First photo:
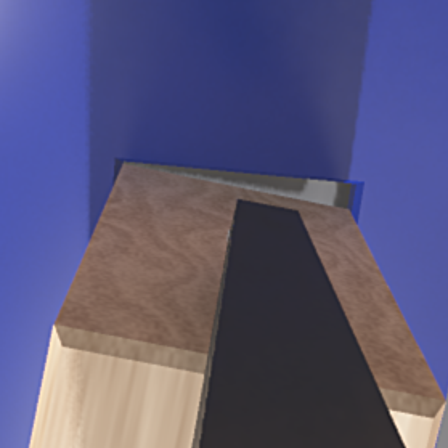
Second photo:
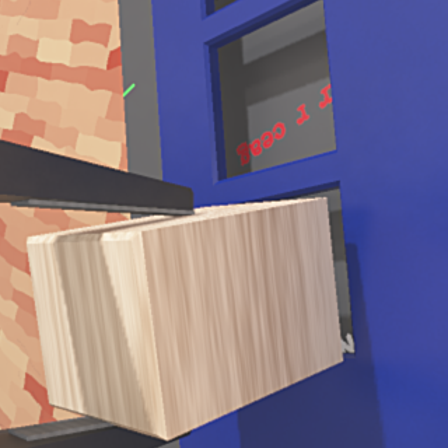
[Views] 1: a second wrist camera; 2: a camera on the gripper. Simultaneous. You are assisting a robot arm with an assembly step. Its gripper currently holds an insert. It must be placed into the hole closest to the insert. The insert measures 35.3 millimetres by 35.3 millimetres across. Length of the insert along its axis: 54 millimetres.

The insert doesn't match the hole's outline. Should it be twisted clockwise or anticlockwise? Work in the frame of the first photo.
anticlockwise
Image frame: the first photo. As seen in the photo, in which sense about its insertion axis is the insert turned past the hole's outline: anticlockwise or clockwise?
clockwise
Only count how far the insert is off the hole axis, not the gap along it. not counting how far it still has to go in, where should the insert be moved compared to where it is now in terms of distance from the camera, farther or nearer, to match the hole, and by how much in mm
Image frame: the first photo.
farther, 0.7 mm
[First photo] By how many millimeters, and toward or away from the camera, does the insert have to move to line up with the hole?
0.7 mm away from the camera.
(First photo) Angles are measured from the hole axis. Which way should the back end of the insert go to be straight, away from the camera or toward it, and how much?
Away from the camera, 10 degrees.
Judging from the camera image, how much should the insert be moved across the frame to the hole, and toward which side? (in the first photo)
2.2 mm toward the right
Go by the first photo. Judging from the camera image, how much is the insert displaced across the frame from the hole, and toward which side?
2.2 mm toward the left
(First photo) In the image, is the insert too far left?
Yes
